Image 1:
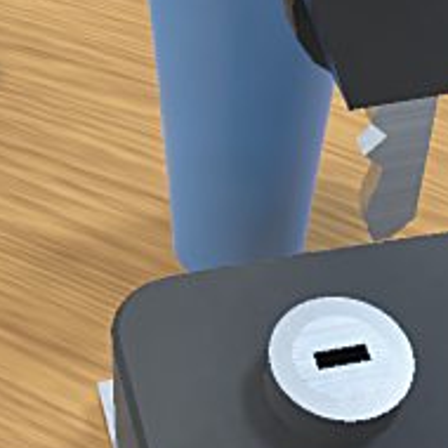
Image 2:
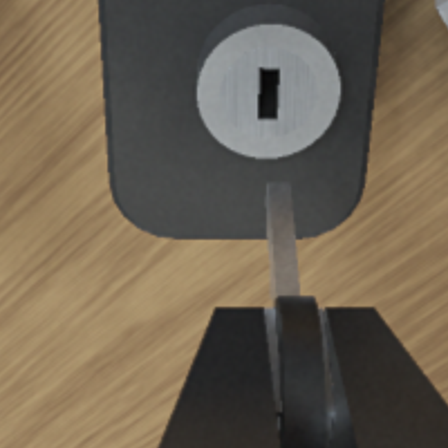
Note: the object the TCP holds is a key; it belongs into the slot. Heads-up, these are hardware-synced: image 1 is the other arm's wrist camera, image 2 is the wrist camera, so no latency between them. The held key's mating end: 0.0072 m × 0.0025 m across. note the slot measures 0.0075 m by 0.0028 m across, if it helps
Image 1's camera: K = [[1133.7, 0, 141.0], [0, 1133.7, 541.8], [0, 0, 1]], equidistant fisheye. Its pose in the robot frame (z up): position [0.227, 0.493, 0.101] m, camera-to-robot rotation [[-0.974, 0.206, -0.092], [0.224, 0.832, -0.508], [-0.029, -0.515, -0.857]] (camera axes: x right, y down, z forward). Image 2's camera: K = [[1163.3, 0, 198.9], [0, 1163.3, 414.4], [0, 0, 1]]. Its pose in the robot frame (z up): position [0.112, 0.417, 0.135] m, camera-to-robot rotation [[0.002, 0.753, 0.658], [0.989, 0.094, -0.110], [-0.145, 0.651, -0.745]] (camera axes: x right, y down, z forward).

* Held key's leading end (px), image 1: (378, 231)
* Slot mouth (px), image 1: (342, 356)
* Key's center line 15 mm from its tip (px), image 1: (392, 142)
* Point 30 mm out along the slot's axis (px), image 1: (383, 210)
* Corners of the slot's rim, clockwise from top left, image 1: (312, 352), (365, 343), (372, 360), (318, 370)
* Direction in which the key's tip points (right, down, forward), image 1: [0.08, 0.37, 0.93]
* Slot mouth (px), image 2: (268, 93)
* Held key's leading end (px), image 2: (276, 193)
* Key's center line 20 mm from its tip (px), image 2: (285, 303)
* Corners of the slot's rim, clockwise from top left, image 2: (259, 67), (280, 67), (277, 119), (257, 119)
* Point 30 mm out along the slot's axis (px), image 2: (277, 210)
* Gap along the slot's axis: 26 mm
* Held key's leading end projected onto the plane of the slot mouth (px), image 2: (268, 93)
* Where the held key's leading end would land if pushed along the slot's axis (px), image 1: (342, 356)
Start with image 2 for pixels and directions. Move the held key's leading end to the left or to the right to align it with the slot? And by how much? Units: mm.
0 mm
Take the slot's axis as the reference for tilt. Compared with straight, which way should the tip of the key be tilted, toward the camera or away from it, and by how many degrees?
Away from the camera, 5°
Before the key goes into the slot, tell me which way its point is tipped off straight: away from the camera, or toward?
Toward
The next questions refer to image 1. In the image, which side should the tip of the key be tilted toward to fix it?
Left
